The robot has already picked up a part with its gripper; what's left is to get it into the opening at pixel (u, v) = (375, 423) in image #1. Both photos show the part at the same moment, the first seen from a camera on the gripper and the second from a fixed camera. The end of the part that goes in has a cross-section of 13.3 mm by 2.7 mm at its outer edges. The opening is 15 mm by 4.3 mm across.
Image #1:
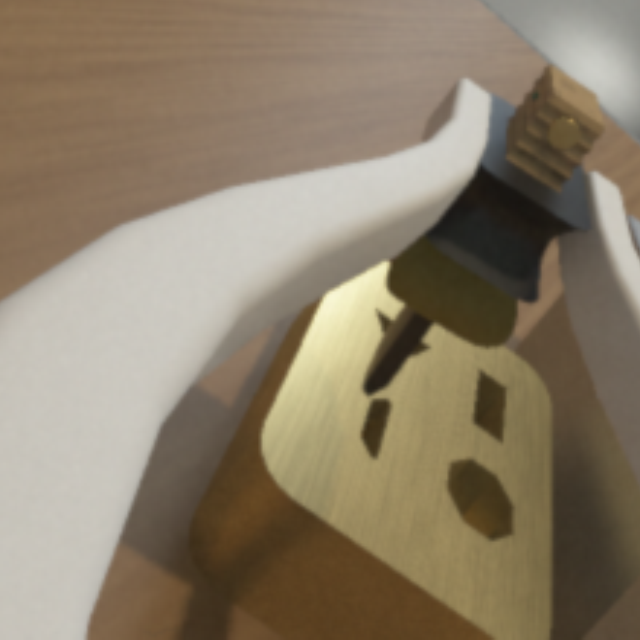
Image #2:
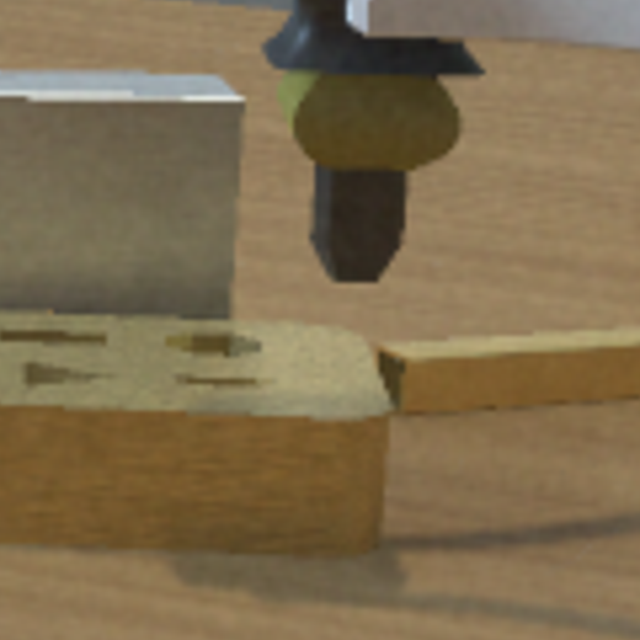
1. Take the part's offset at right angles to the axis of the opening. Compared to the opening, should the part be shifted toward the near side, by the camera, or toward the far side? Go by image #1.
Toward the far side, 19.0 mm.
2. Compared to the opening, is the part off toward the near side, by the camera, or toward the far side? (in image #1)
Toward the near side, 19.0 mm.
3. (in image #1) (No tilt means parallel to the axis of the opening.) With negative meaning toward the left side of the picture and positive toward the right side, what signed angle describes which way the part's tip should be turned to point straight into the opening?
-3°
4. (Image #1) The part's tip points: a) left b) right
b
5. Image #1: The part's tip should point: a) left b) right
a
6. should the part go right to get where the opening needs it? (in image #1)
yes
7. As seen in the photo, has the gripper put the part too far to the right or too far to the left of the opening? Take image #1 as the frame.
It has put it too far to the left.
